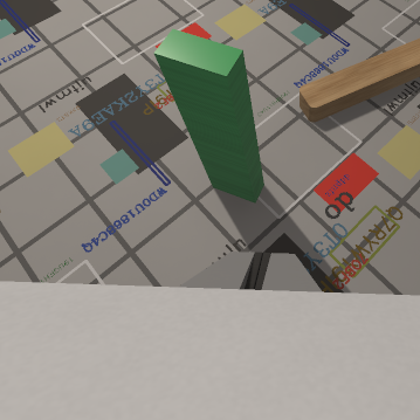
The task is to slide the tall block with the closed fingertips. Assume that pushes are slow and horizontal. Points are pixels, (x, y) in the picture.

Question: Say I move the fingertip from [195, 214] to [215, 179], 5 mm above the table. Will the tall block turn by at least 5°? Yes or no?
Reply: Yes
